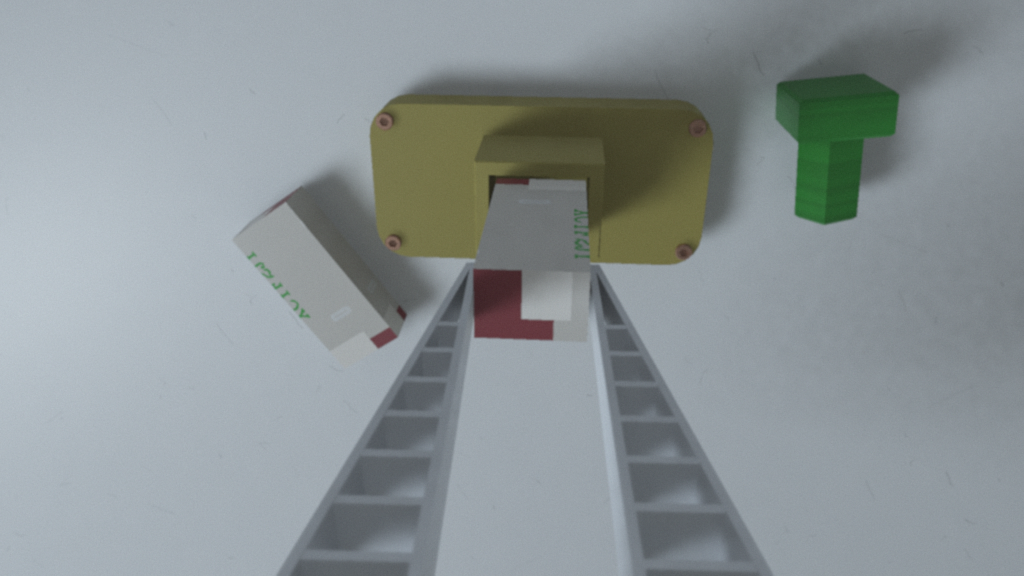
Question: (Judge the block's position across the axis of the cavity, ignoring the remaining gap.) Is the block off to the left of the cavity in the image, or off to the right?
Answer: It's off to the right.

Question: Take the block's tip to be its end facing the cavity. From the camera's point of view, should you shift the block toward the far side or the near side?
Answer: The far side

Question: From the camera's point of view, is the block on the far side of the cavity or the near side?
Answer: The near side

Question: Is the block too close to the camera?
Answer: Yes.
